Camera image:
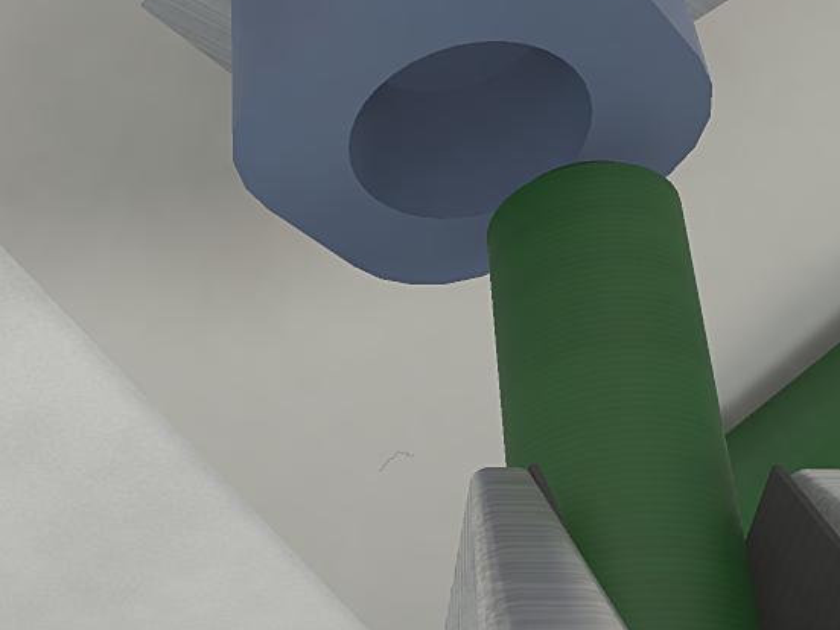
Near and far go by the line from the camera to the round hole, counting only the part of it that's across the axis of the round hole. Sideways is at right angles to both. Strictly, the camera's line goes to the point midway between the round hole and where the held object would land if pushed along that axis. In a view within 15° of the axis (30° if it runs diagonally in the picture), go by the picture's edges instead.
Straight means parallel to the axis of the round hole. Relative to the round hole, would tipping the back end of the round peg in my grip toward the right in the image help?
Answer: Yes
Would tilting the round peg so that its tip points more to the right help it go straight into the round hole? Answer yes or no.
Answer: no
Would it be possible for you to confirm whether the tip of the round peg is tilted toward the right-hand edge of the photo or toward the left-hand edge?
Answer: It is tilted toward the right-hand edge.
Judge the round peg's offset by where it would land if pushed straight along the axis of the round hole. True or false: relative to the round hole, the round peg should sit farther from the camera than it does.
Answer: False
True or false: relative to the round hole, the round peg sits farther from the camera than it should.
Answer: True
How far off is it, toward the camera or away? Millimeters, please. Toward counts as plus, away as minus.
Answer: -10.3 mm
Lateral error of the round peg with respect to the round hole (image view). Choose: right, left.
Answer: Right
